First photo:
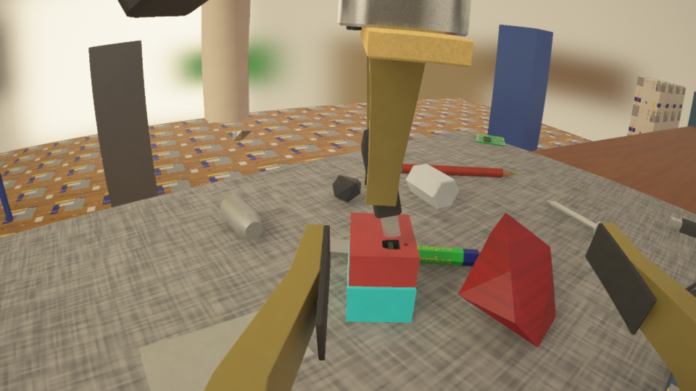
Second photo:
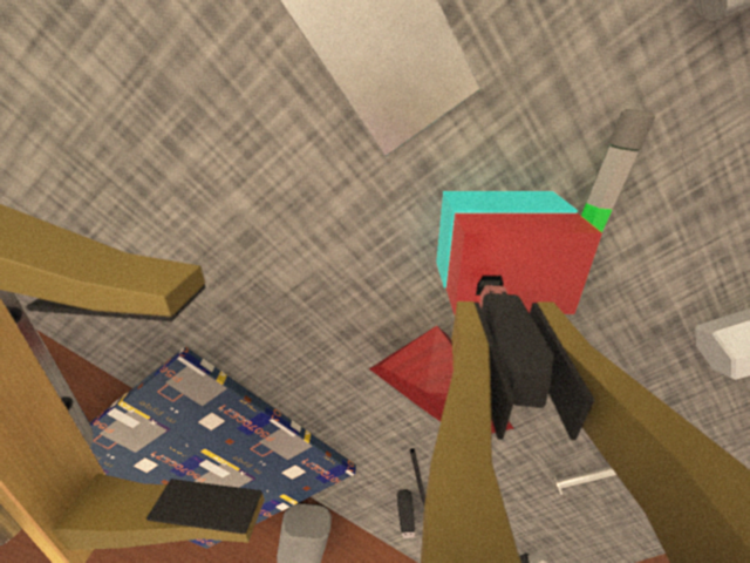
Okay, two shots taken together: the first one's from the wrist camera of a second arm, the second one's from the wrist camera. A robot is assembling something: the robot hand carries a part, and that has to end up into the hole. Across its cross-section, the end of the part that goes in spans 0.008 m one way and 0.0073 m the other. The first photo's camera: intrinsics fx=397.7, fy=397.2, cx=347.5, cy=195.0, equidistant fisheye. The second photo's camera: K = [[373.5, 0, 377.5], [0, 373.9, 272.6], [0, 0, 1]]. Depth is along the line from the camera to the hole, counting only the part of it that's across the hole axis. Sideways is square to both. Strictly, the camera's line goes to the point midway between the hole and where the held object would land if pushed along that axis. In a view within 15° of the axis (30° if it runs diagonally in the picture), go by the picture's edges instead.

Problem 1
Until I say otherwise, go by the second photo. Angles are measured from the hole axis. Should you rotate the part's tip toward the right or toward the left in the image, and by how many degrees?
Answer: Toward the left, 2°
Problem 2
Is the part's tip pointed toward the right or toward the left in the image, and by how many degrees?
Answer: Toward the right, 2°
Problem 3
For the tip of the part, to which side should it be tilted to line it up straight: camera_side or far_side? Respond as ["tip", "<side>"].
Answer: ["tip", "camera_side"]
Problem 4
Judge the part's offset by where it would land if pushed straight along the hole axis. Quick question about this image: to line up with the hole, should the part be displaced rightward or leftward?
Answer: It should be displaced rightward.
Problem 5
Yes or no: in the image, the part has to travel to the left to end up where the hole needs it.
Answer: No
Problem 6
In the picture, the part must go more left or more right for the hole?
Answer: More right
